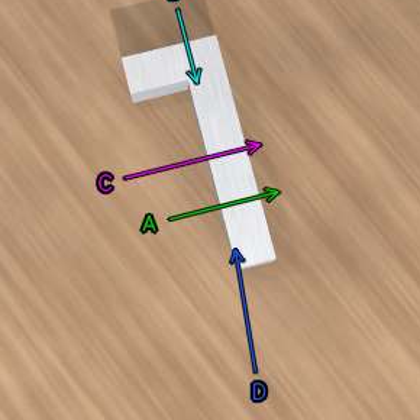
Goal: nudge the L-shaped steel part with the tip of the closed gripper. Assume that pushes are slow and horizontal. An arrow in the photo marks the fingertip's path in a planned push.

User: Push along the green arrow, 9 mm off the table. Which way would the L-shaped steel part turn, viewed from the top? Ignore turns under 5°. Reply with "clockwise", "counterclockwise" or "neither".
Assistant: counterclockwise

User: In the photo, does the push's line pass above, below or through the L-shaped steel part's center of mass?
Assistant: Below it

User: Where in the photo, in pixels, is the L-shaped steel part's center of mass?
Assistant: (211, 136)

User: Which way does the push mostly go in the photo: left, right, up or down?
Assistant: right

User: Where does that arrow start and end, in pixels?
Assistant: From (169, 219) to (278, 192)
